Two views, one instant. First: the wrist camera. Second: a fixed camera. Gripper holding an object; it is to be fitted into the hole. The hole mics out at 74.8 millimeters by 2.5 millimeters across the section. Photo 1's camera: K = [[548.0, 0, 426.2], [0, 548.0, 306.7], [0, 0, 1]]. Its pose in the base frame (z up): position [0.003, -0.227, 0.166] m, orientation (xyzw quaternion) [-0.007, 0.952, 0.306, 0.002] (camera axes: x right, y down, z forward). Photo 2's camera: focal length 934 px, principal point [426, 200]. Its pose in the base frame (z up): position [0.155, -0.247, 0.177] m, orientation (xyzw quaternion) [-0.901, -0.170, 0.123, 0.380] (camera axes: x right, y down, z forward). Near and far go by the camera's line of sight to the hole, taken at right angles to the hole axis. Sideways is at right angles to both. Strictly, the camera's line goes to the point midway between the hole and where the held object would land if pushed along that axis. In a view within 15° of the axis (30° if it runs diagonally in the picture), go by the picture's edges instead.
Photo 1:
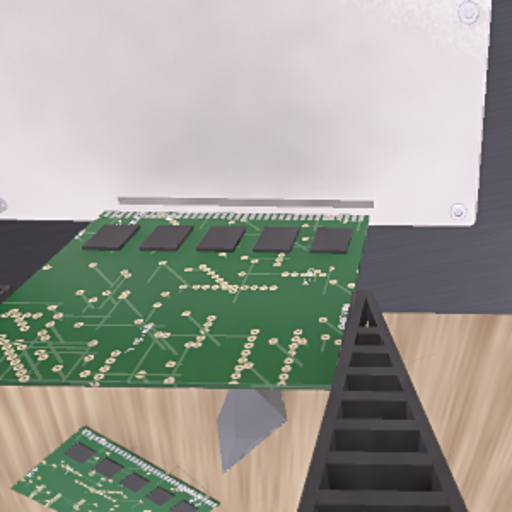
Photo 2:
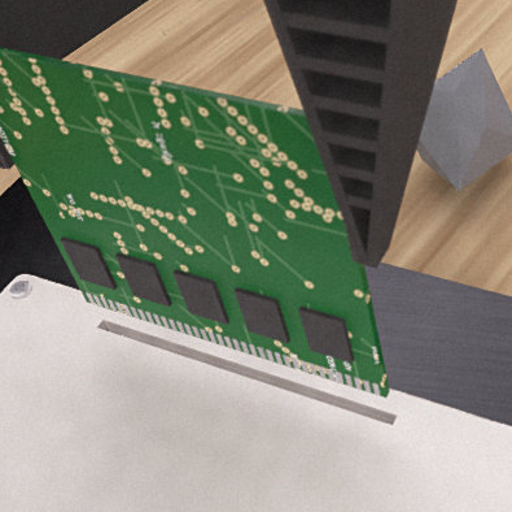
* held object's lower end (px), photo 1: [237, 215]
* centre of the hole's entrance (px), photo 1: [245, 202]
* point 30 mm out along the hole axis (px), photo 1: [212, 254]
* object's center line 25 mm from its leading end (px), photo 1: [207, 261]
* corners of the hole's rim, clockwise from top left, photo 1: [119, 196], [370, 200], [371, 208], [121, 204]
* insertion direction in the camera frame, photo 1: [0.01, -0.58, 0.81]
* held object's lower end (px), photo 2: [228, 344]
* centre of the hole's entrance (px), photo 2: [237, 368]
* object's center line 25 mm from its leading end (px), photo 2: [197, 262]
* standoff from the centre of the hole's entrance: 0.83 cm
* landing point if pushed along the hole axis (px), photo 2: [237, 368]
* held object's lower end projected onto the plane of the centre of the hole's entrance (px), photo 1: [245, 202]
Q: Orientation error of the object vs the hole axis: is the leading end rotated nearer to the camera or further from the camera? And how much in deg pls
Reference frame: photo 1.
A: 0 deg
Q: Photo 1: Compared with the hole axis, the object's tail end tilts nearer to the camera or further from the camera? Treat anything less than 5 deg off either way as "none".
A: none
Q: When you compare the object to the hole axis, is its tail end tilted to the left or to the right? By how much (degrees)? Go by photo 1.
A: 0 deg
